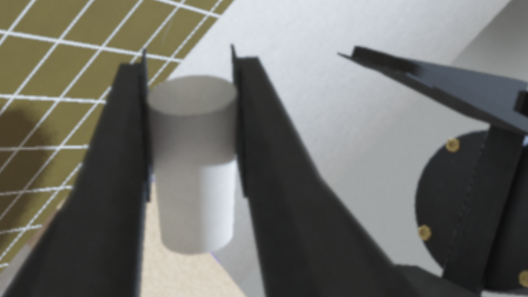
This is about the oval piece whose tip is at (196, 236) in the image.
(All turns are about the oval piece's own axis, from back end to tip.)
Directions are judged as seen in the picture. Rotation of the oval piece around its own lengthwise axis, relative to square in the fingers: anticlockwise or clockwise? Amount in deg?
4.6° anticlockwise

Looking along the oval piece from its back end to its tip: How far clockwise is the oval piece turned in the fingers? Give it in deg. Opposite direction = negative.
-4.6
